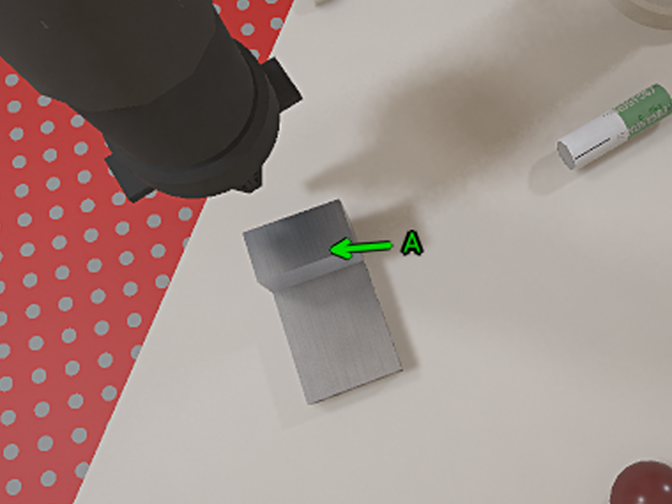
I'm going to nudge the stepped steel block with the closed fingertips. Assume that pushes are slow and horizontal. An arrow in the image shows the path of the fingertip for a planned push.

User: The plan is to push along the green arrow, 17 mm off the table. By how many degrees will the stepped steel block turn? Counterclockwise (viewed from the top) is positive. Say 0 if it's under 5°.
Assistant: 22
